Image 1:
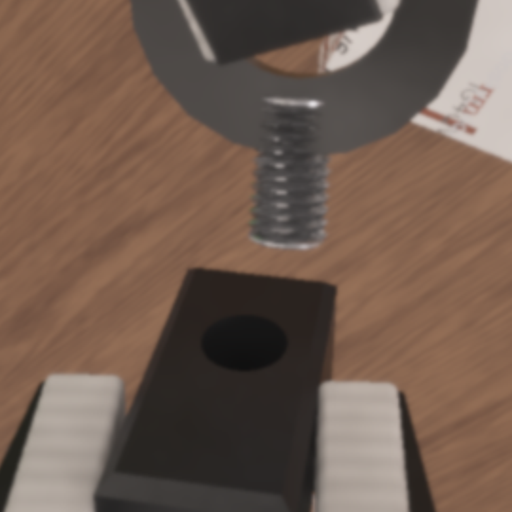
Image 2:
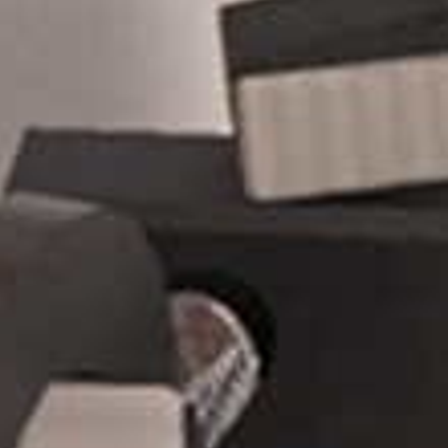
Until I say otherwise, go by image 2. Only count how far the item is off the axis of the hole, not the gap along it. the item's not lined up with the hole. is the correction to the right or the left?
to the right
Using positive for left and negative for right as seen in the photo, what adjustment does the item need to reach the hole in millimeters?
-0.6 mm
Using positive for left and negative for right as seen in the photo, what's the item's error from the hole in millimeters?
+0.6 mm
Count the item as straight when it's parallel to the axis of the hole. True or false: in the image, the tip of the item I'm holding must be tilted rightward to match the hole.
False
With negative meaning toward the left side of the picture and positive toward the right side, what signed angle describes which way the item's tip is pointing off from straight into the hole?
+18°
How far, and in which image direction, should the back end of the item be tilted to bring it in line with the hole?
18° to the right
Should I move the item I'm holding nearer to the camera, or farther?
I should move it farther.
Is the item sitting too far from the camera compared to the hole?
No
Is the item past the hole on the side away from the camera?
No
